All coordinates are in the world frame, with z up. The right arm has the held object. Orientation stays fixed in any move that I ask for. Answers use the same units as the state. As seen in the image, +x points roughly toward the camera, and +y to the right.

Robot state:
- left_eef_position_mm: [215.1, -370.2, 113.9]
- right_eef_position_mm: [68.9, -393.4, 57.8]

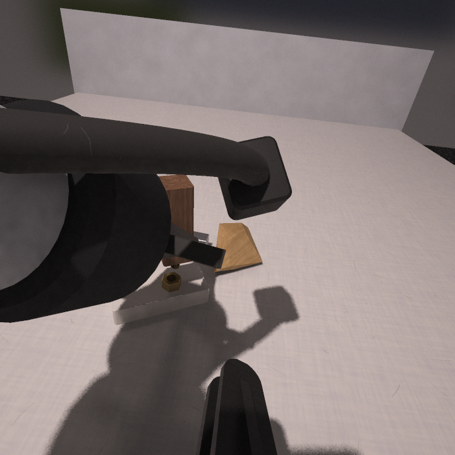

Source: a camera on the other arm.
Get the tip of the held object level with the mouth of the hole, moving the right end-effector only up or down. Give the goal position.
[68.9, -393.4, 49.5]
